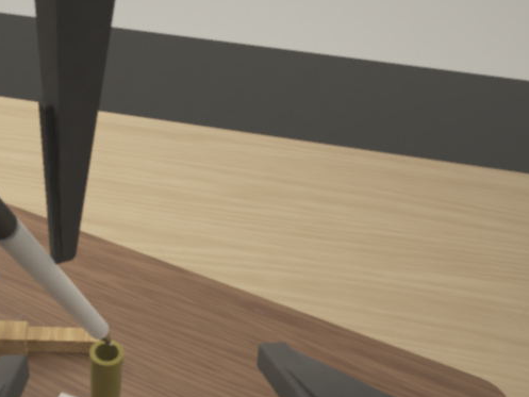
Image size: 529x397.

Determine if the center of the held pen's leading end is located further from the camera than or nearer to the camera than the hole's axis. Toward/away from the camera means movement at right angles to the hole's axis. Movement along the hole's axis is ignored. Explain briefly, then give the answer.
Bottom at (112, 344), hole at (106, 352)
Gap along the axis ≈ 0.3 mm
Pushed straight in, it lands at (112, 344)
Its miss has a component of 7.3 px further from the camera
Scale that way ≈ 1.8 px/mm
Offset = 7.3 / 1.8 = 4.1 mm
Answer: Further
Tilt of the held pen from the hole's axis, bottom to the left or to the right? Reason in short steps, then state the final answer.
Bottom at (112, 344)
50 mm back along its center line: (65, 293)
If it were straight, that would be at (117, 245)
The difference has a component of 48.7 px to the left
At about 3.08 px/mm, that's 48.7 / 3.08 = 15.8 mm
Its rear end leans asin(15.8 / 50) = 18° that way, so its bottom points to the right
Answer: Right
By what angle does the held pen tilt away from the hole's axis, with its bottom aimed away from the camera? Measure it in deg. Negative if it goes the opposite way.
22
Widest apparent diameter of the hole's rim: 24 px
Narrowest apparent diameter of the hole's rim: 18 px
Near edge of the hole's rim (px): (106, 361)
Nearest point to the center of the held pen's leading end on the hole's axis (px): (106, 351)
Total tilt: 29°
